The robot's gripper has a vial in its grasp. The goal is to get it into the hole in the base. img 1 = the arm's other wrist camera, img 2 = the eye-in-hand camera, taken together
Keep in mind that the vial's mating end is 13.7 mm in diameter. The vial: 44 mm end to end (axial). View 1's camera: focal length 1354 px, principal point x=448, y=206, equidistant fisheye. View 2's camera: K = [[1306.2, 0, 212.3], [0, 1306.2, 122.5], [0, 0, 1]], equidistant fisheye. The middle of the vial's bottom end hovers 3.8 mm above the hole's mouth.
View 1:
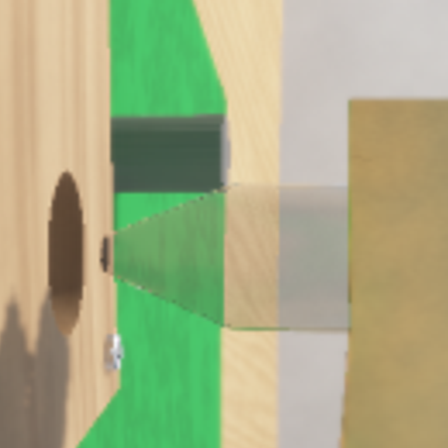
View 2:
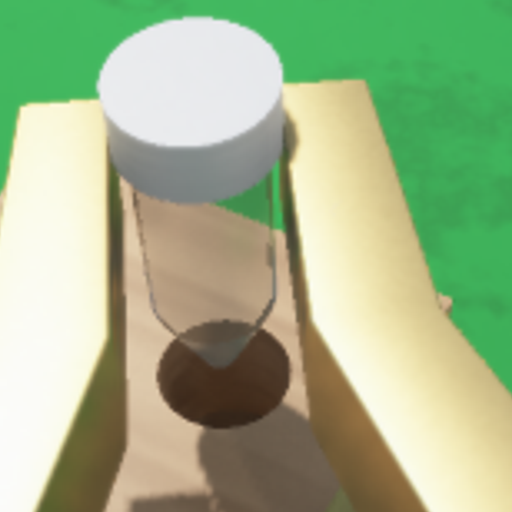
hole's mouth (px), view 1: x=67, y=254
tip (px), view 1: x=104, y=253
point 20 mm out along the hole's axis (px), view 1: x=274, y=254
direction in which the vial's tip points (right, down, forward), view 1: [-1.00, -0.02, 0.00]
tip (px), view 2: x=220, y=355
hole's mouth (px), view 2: x=224, y=372
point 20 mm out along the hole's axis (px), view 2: x=215, y=261
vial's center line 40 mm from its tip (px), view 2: x=193, y=109
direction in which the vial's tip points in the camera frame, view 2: [0.07, 0.69, 0.72]
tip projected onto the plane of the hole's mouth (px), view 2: x=221, y=374
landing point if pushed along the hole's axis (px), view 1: x=66, y=253
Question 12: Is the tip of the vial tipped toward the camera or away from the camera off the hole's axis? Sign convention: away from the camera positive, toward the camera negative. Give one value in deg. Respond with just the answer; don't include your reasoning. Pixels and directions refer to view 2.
3
